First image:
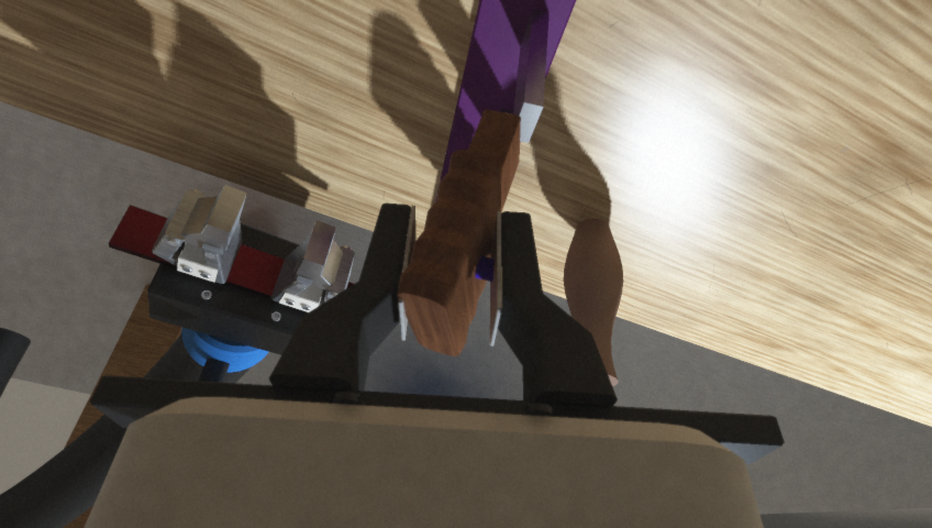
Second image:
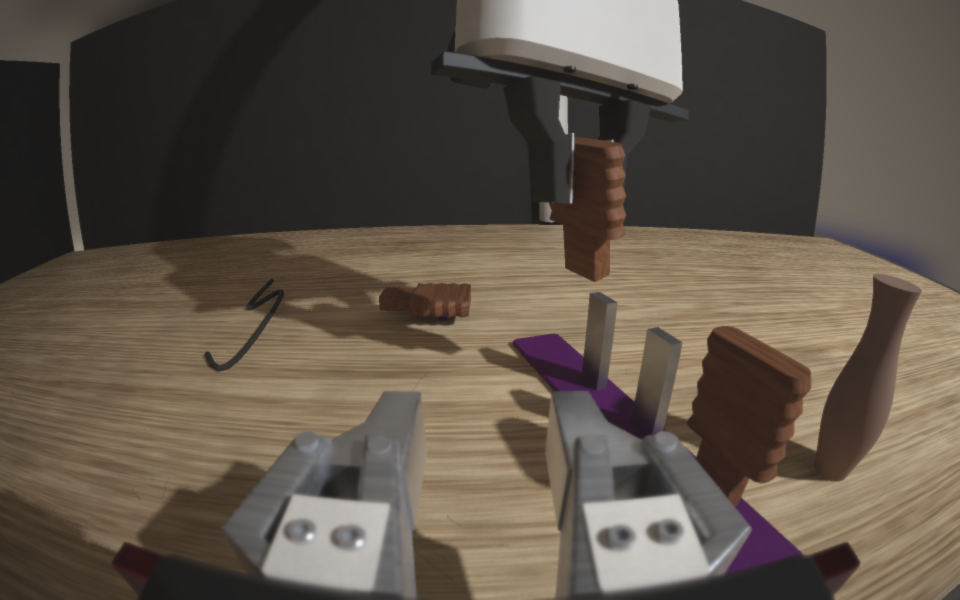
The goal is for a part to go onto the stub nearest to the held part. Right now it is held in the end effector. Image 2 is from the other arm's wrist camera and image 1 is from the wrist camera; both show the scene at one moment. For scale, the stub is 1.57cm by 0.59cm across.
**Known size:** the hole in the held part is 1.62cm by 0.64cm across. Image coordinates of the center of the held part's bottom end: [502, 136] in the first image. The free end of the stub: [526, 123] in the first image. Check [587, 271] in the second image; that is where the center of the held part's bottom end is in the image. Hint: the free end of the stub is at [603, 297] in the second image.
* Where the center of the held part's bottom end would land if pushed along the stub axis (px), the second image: [585, 296]
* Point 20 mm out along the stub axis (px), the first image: [522, 172]
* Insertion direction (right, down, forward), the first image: [0.12, -0.85, 0.51]
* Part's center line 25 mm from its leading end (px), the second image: [585, 221]
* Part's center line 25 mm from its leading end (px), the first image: [476, 206]

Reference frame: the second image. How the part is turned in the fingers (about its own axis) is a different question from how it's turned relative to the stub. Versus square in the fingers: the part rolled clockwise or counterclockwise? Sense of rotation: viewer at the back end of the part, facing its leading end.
Counterclockwise
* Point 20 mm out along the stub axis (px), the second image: [607, 256]
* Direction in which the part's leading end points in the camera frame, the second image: [0.12, 0.86, 0.50]

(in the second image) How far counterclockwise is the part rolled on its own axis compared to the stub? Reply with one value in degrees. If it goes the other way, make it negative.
+13.7

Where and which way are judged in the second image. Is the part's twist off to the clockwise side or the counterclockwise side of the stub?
counterclockwise
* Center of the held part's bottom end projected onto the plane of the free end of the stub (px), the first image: [506, 107]

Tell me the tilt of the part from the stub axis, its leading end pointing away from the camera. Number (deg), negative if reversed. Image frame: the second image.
+11.2

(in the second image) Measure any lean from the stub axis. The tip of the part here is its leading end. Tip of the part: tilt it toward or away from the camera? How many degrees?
Toward, 11.2°

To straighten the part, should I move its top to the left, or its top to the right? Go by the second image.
Top to the right

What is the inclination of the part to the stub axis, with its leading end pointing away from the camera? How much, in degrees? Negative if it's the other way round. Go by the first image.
-4.7
